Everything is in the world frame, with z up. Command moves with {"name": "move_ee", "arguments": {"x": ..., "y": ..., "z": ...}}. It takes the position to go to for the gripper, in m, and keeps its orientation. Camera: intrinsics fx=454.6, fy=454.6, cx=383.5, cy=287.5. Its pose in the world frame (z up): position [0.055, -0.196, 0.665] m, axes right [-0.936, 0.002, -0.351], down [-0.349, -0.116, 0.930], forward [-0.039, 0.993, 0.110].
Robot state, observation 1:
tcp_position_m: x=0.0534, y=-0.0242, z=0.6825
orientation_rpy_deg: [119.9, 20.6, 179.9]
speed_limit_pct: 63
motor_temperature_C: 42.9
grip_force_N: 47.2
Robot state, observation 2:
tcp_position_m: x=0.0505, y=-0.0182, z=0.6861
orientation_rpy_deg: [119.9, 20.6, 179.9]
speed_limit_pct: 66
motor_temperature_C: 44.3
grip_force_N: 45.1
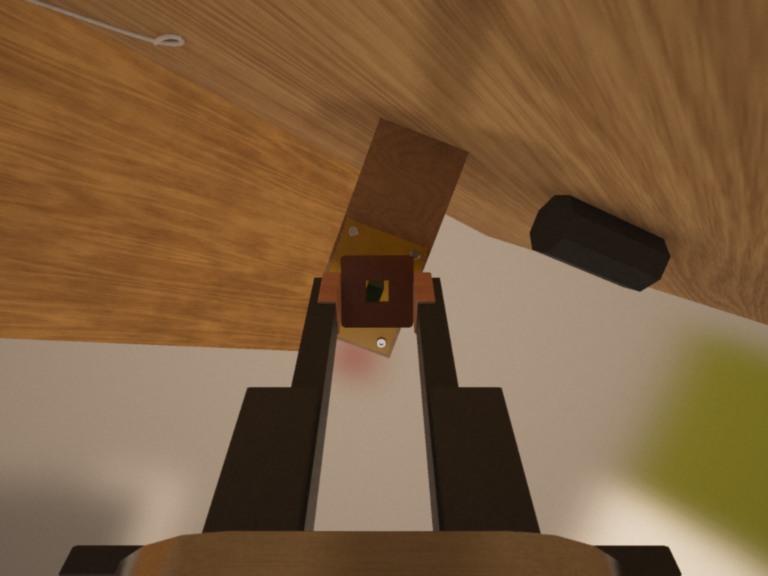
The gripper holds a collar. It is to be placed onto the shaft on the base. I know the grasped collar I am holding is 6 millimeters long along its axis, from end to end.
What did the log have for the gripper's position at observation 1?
x=0.0534, y=-0.0242, z=0.6825
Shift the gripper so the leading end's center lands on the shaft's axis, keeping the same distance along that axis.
{"name": "move_ee", "arguments": {"x": 0.0513, "y": -0.0182, "z": 0.6898}}
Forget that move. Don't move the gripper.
{"name": "move_ee", "arguments": {"x": 0.0505, "y": -0.0182, "z": 0.6861}}
